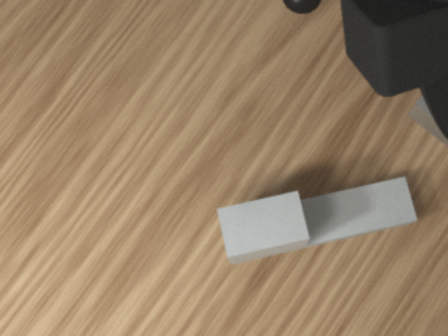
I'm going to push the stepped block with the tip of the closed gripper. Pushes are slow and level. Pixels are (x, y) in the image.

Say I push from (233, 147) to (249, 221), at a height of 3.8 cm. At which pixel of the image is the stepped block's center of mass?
(291, 224)

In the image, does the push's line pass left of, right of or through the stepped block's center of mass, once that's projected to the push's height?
Left of it

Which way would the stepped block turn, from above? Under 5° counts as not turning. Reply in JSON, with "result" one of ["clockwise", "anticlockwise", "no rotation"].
{"result": "anticlockwise"}
